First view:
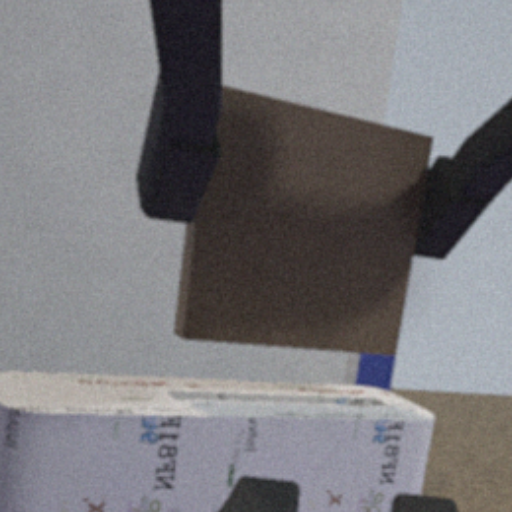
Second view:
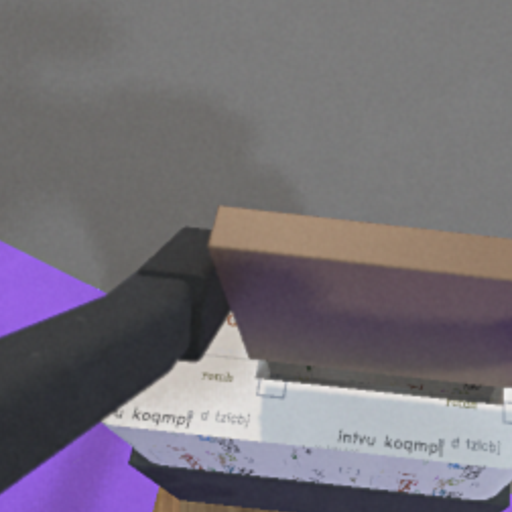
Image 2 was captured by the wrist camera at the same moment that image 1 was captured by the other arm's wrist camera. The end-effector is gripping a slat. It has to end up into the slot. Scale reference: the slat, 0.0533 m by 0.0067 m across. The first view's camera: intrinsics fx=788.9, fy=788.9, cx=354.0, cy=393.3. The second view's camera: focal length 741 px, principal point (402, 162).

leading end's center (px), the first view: (291, 345)
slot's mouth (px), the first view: (283, 398)
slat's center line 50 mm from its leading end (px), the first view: (323, 120)
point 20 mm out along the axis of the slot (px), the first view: (295, 314)
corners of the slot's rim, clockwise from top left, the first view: (165, 390), (374, 398), (389, 405), (174, 399)
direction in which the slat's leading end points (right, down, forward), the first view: [-0.16, 0.97, 0.20]
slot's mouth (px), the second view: (381, 375)
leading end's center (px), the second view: (383, 357)
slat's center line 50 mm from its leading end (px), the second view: (396, 251)
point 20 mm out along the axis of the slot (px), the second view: (384, 346)
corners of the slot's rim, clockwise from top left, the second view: (261, 346), (504, 372), (503, 405), (254, 378)
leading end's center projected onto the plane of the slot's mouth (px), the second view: (381, 375)
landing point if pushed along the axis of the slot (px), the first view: (283, 398)
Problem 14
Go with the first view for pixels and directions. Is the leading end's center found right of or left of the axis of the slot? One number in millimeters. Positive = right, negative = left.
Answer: 0
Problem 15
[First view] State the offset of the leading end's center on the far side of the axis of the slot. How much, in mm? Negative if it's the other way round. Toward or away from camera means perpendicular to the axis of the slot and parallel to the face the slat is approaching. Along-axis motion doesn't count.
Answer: 0
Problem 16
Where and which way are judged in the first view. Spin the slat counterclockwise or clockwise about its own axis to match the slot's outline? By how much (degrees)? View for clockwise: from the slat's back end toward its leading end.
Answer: 0°
